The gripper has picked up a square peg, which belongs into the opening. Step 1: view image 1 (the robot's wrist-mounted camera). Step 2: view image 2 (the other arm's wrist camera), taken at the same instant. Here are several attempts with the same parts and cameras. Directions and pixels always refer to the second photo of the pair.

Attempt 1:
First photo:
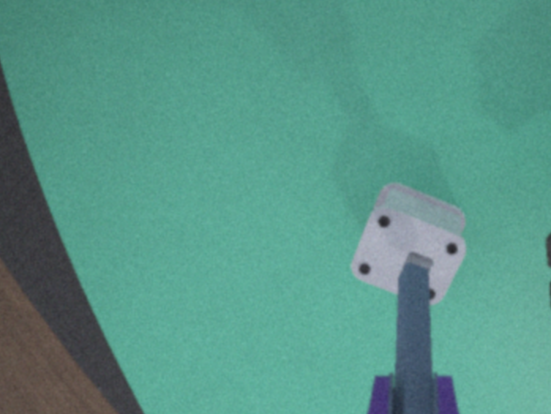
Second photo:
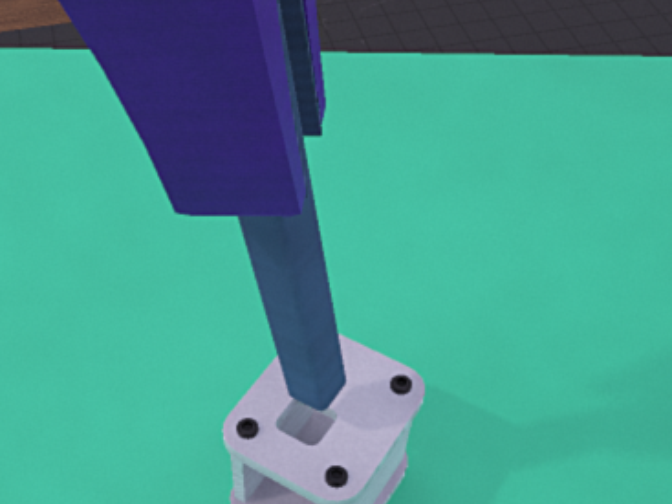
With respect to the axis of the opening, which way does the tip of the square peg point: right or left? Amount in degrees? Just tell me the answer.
9° right

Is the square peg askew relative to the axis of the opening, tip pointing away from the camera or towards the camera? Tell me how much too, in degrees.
3° away

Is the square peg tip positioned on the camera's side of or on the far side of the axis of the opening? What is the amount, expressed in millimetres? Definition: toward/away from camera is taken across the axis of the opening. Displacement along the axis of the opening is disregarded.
0.6 mm to the far side

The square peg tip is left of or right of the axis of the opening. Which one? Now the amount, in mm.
1.9 mm right

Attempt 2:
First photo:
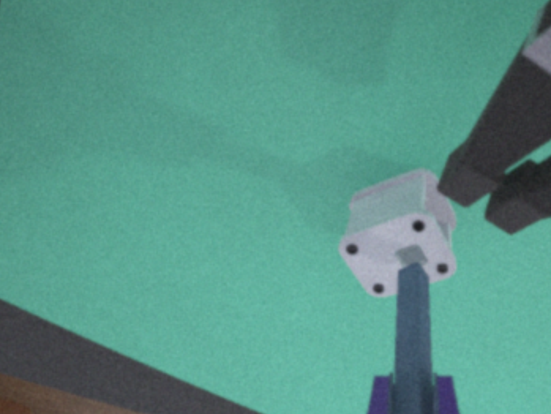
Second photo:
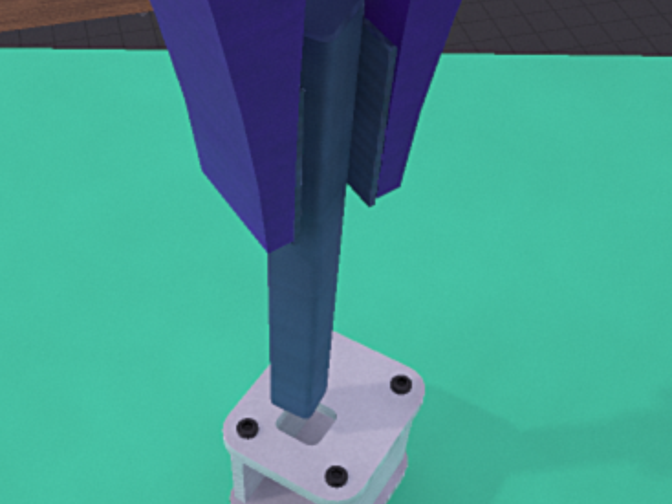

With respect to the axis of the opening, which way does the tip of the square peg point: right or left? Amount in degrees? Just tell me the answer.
0°

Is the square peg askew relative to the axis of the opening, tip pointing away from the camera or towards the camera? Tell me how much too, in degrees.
6° away

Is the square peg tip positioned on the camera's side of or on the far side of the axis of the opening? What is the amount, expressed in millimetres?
0.3 mm to the far side

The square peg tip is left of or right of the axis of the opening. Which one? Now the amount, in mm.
1.7 mm left

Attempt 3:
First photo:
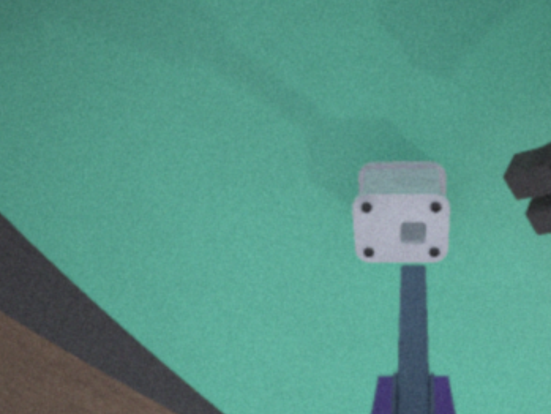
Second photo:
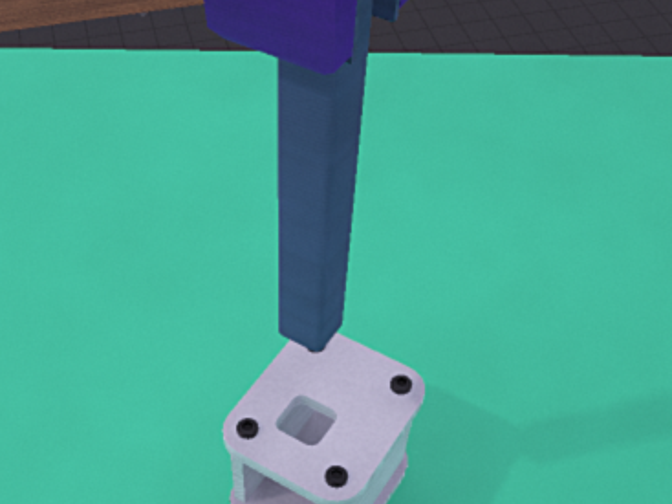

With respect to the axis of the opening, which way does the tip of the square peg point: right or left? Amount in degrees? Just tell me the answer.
0°

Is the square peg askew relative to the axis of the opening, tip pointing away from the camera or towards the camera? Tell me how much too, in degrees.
0°

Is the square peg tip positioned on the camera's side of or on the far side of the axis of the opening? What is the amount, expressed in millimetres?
0.0 mm

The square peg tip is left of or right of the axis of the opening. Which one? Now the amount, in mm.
0.0 mm

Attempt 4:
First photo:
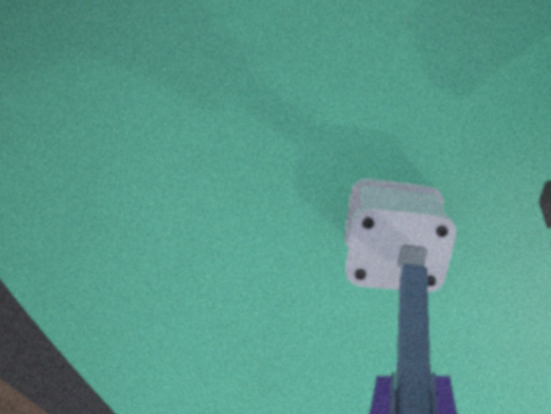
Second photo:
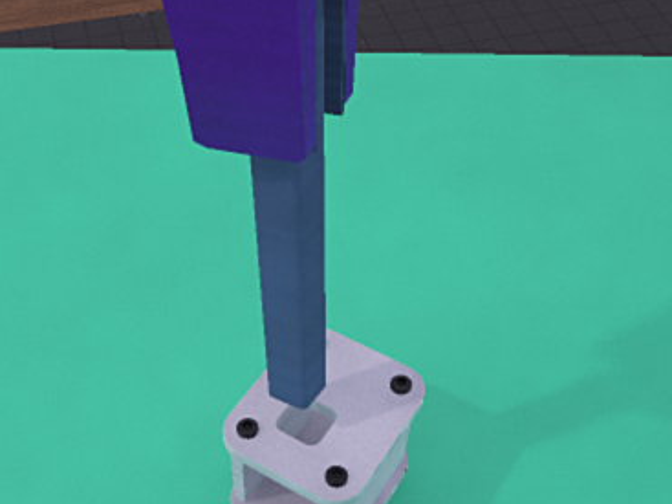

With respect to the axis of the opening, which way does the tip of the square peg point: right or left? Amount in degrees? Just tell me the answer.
3° right

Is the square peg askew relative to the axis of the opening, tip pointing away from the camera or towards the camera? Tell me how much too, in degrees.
8° towards

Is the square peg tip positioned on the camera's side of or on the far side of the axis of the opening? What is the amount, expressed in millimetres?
1.4 mm to the far side

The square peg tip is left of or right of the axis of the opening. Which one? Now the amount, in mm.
2.0 mm left

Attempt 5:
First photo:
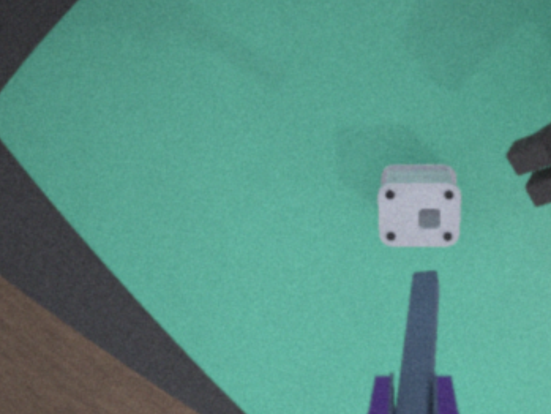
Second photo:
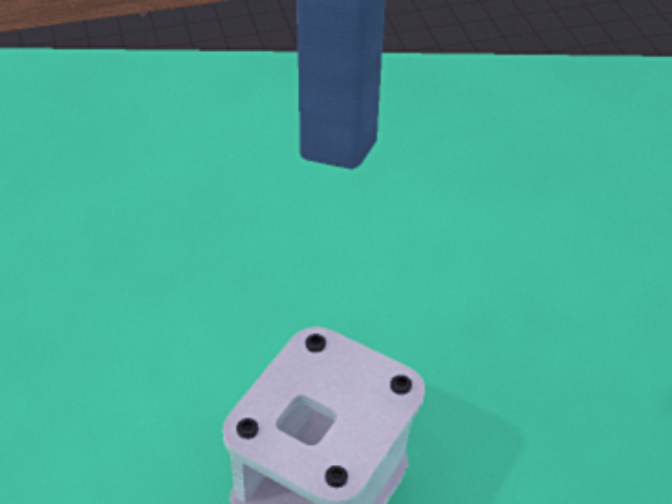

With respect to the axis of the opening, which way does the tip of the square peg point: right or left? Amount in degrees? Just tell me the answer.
3° right

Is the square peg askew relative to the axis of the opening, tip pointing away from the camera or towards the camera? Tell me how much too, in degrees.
6° towards

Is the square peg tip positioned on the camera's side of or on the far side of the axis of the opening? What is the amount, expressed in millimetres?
1.8 mm to the far side

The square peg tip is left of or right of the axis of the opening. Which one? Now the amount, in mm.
2.8 mm right
